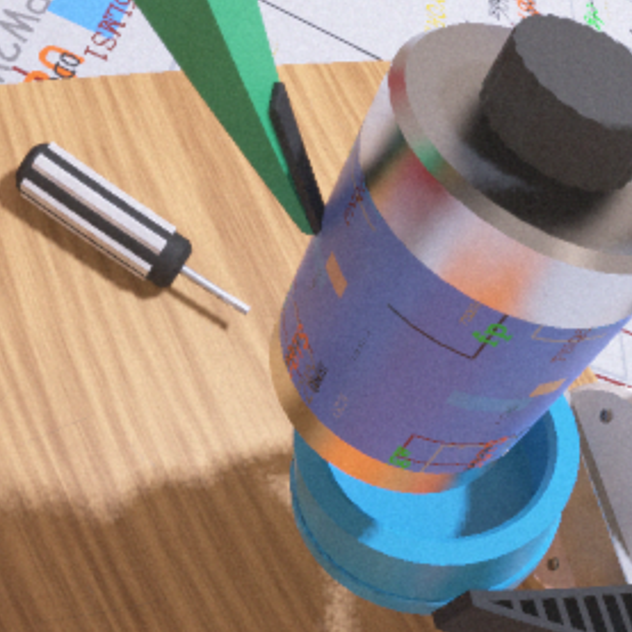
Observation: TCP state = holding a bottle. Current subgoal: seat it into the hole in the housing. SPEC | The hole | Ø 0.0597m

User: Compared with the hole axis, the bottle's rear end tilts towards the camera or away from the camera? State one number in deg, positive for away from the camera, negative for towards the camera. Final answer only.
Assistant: 1

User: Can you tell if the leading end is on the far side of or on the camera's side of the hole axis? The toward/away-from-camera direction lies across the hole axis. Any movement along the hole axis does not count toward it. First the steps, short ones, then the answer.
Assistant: Leading end at (394, 378), hole at (438, 432)
Gap along the axis ≈ 32.2 mm
Pushed straight in, it lands at (385, 450)
Its miss has a component of 28.1 px towards the camera
Scale that way ≈ 3.27 px/mm
Offset = 28.1 / 3.27 = 8.6 mm
Answer: Camera's side

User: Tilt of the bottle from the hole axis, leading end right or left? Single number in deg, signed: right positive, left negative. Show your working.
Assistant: Leading end at (394, 378)
50 mm back along its center line: (489, 233)
If it were straight, that would be at (416, 217)
The difference has a component of 74.9 px right
At about 5.52 px/mm, that's 74.9 / 5.52 = 13.6 mm
Its rear end leans asin(13.6 / 50) = 16° that way, so its leading end points left
Answer: -16
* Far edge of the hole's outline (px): (452, 344)
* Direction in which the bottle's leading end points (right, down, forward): [-0.44, 0.66, 0.61]
